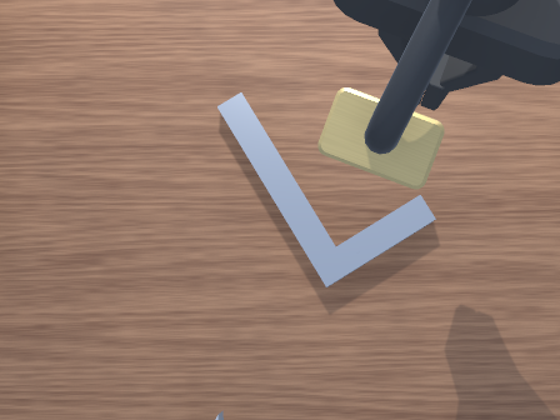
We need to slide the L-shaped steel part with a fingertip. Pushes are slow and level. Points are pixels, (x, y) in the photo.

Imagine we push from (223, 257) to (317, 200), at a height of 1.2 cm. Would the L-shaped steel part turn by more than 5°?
No.
